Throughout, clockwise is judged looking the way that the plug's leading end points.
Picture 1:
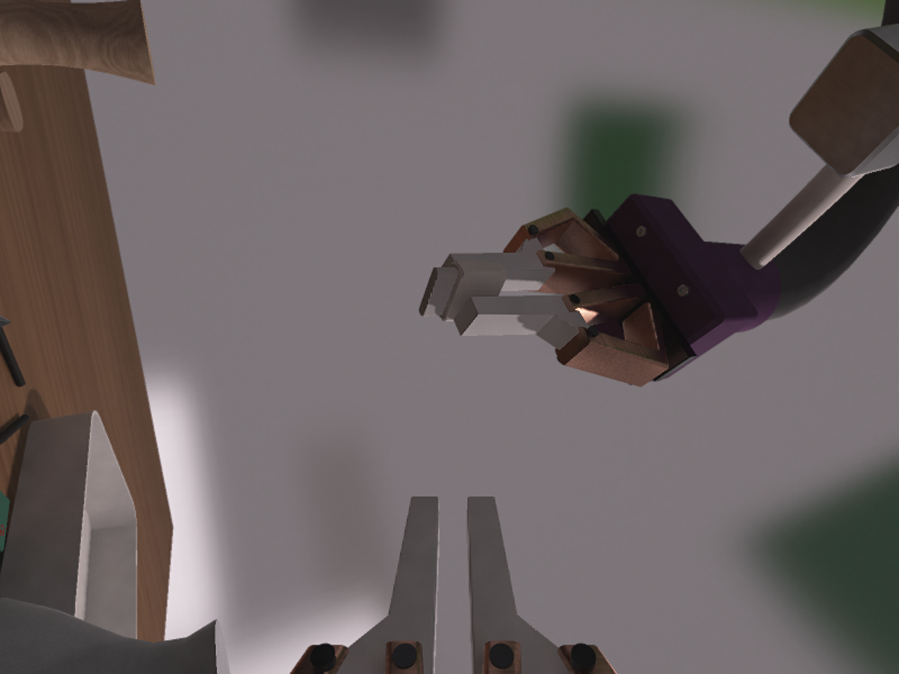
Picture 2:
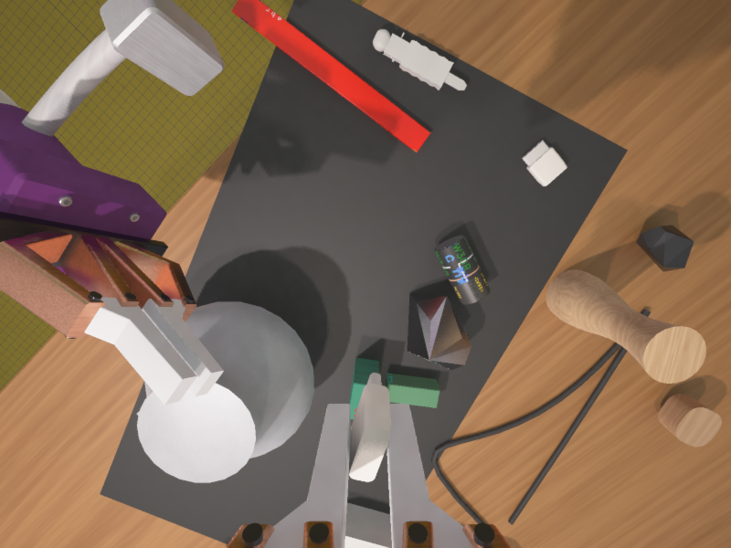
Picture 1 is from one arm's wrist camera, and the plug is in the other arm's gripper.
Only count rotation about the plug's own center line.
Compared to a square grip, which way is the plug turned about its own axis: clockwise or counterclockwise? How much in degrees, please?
Clockwise, 15 degrees
